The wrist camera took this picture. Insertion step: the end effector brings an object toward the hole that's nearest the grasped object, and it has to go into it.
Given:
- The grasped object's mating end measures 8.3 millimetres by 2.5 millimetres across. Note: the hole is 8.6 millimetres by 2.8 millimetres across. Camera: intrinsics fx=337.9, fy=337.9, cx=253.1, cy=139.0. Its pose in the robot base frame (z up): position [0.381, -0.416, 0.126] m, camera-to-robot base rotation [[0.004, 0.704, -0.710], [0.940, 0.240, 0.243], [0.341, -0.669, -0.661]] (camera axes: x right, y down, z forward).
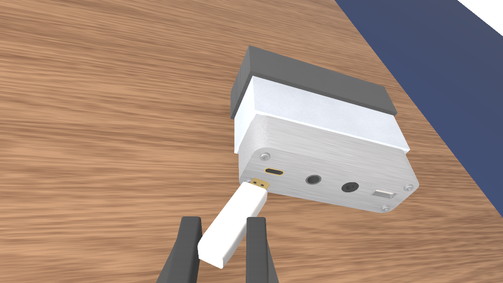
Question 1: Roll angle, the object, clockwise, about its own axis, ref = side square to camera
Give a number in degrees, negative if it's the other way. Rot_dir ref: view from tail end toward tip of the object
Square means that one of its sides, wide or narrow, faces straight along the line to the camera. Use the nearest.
-21
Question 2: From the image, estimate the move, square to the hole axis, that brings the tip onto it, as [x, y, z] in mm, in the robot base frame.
[-0.2, 4.5, 5.1]
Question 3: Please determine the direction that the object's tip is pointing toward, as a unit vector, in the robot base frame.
[-0.89, 0.46, -0.02]
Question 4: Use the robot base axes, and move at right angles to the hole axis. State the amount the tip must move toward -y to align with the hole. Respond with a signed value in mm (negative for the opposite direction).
-4.5
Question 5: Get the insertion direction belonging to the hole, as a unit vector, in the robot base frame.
[-1.00, -0.04, 0.00]
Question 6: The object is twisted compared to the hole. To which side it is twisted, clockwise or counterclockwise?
Counterclockwise
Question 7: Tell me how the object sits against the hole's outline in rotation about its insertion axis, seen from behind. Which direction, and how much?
Counterclockwise, 19 degrees
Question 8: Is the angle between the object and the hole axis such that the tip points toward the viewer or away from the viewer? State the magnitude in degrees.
away, 14 degrees
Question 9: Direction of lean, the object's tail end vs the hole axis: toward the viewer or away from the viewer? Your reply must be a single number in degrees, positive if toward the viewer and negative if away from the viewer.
+14
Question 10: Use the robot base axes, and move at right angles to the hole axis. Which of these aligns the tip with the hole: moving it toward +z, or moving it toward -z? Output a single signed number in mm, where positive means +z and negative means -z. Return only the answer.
+5.1
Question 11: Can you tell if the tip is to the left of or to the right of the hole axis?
left
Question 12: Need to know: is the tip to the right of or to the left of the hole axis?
left
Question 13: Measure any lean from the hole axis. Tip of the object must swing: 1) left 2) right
1
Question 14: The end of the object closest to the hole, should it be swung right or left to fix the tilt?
It should be swung left.
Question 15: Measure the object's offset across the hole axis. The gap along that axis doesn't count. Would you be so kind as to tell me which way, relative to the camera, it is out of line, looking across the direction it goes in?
Away from the camera
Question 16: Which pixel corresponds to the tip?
(261, 181)
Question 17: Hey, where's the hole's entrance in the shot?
(274, 171)
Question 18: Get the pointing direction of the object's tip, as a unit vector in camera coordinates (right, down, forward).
[0.43, -0.50, 0.75]
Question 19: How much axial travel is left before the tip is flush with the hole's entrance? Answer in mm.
3.0 mm
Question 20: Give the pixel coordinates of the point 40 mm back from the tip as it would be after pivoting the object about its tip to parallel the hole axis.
(267, 267)
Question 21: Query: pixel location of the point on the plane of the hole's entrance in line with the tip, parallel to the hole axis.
(261, 176)
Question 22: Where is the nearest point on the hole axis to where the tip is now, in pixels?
(274, 176)
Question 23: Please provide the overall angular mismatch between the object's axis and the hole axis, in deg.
30 degrees
